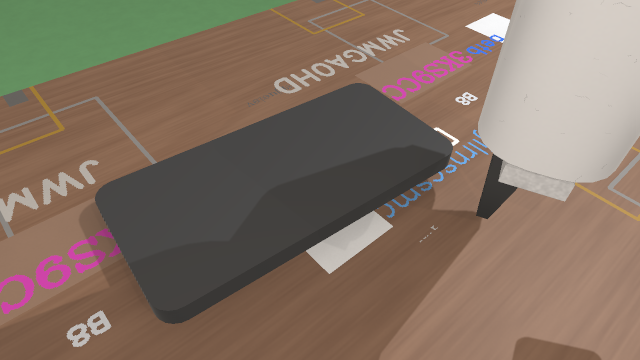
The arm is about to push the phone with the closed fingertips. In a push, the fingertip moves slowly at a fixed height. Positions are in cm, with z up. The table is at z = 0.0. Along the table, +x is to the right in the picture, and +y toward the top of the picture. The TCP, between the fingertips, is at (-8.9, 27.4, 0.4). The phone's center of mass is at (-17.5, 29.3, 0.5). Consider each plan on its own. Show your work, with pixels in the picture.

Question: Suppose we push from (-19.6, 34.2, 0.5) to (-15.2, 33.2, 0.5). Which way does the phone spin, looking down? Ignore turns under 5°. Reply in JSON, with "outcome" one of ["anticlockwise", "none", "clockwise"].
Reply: Center of mass: (288, 174)
Path: (254, 109) to (335, 123)
Looking along the push, its line passes 4.4 cm left of the center of mass.
Pushing on the left turns it clockwise.
Answer: {"outcome": "clockwise"}

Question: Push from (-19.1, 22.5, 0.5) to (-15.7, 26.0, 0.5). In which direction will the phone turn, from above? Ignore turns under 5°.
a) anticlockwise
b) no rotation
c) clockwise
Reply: Center of mass: (288, 174)
Path: (234, 305) to (328, 230)
Looking along the push, its line passes 3.6 cm right of the center of mass.
The fingertip meets that side 81° from head-on, so it slides along it, and the force ends up near the center of mass.
Answer: b

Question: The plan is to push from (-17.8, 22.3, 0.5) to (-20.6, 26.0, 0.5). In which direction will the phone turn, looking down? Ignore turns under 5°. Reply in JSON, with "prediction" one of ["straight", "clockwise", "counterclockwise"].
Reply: Center of mass: (288, 174)
Path: (271, 312) to (209, 228)
Looking along the push, its line passes 4.4 cm left of the center of mass.
Pushing on the left turns it clockwise.
Answer: {"prediction": "clockwise"}

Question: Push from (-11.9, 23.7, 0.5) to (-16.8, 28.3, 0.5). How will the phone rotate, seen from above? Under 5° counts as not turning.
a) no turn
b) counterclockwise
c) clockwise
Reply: Center of mass: (288, 174)
Path: (429, 280) to (304, 190)
Looking along the push, its line passes 0.2 cm left of the center of mass.
That leaves almost no lever to turn it.
Answer: a

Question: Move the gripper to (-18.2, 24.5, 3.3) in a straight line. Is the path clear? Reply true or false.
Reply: Path of the gripper's tip: (483, 210) to (261, 212)
Height above the table: 0.4 cm to 3.3 cm
Nothing is in the way.
Answer: true
